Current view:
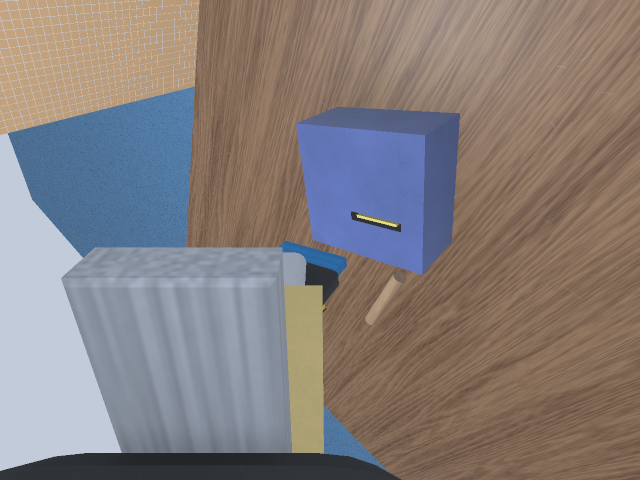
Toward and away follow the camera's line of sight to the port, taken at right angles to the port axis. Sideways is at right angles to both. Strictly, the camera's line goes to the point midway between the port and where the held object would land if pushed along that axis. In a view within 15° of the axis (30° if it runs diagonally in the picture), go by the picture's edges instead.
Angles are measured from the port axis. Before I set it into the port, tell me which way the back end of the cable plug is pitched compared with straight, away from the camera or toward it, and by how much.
Toward the camera by 4.8°
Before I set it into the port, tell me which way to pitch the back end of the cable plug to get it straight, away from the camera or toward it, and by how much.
Away from the camera by 4.8°
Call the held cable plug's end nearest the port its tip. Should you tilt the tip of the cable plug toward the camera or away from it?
toward
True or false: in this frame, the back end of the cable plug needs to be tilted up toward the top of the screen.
True
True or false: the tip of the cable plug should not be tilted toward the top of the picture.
True
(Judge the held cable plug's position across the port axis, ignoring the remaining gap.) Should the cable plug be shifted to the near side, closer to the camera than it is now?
No
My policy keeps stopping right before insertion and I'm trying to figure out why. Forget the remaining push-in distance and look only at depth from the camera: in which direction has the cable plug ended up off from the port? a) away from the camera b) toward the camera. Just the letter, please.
b
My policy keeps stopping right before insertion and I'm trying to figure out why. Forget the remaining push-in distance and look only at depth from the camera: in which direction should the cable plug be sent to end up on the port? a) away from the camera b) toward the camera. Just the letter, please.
a
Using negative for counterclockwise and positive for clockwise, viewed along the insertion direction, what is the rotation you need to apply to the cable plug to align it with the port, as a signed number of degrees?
-3.6°
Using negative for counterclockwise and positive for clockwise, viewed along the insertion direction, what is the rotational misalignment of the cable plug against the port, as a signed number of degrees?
+3.6°
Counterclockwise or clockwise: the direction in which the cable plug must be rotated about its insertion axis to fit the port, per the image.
counterclockwise
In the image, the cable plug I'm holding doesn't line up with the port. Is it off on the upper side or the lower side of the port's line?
upper
